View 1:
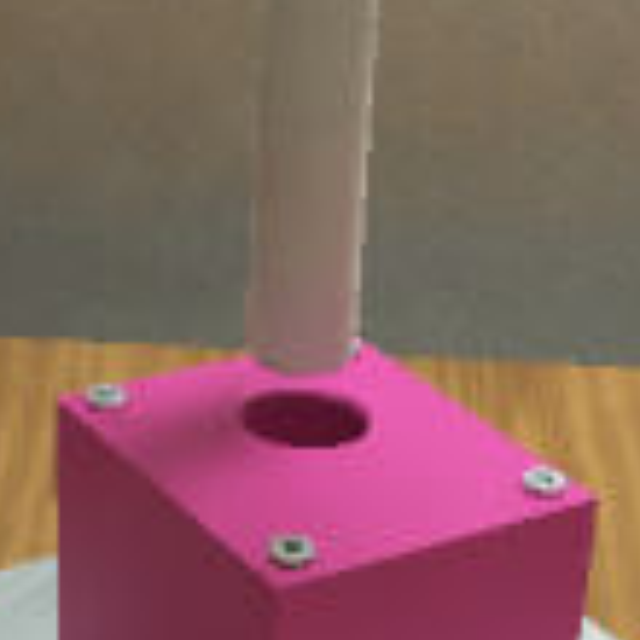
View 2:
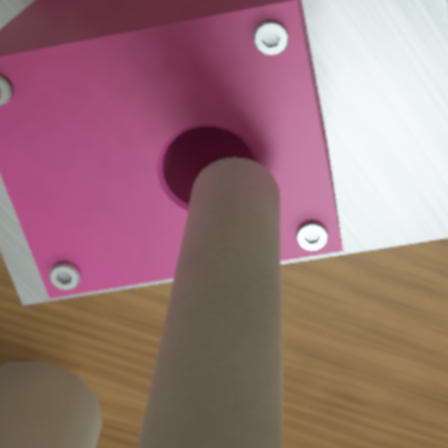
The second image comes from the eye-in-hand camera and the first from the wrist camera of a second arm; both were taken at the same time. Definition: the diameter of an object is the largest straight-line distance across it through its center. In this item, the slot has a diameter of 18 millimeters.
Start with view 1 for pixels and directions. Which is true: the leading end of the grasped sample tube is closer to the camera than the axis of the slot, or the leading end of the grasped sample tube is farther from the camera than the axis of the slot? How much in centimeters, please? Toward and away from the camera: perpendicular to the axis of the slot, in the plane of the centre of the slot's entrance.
Farther, 0.56 cm

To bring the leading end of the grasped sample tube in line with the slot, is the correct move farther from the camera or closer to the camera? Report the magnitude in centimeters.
Closer, 0.56 cm
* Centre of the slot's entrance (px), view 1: (306, 417)
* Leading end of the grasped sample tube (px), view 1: (300, 356)
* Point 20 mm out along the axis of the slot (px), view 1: (313, 290)
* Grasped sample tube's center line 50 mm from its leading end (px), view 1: (317, 16)
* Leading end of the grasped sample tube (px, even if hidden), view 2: (236, 194)
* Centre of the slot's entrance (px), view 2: (208, 171)
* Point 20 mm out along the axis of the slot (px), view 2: (197, 227)
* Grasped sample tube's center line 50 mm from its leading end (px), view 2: (215, 403)
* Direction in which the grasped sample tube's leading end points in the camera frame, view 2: [0.01, -0.41, 0.91]
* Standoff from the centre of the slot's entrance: 0.72 cm
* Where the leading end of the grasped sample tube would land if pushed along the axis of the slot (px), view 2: (238, 175)
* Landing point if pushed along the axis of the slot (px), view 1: (298, 400)
